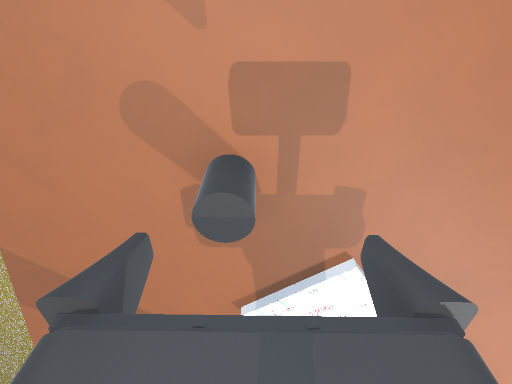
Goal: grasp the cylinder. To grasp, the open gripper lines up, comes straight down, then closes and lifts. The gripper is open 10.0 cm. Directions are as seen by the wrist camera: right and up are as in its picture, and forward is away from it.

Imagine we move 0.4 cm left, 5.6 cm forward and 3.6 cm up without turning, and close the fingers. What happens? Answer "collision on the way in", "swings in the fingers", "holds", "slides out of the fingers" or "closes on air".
holds
